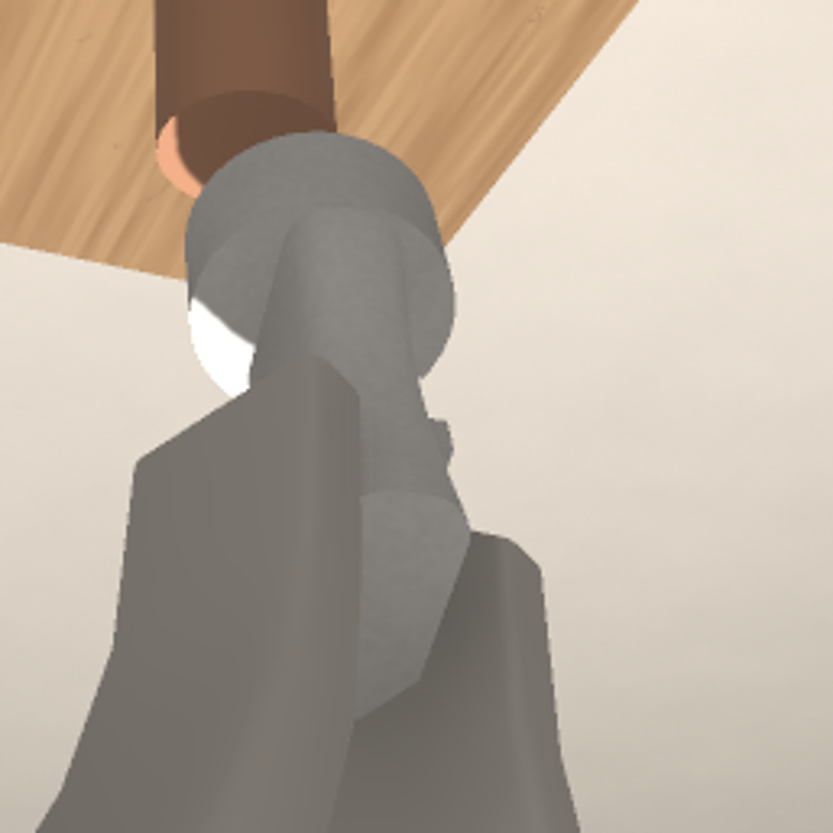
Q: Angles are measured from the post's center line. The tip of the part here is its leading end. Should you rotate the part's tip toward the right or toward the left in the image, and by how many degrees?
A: Toward the right, 3°
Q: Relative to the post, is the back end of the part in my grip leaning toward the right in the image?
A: Yes
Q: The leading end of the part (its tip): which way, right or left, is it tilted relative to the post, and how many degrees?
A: Left, 3°
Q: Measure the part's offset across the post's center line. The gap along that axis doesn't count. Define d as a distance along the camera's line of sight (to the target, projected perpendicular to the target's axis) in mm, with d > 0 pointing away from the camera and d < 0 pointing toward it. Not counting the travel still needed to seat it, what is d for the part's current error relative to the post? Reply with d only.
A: -1.8
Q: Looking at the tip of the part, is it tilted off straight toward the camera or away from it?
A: Away
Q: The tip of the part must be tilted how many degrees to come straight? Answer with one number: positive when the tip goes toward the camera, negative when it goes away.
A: +21°
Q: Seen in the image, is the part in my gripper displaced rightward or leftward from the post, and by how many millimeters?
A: Rightward, 4.7 mm
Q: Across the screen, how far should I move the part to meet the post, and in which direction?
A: 4.7 mm to the left
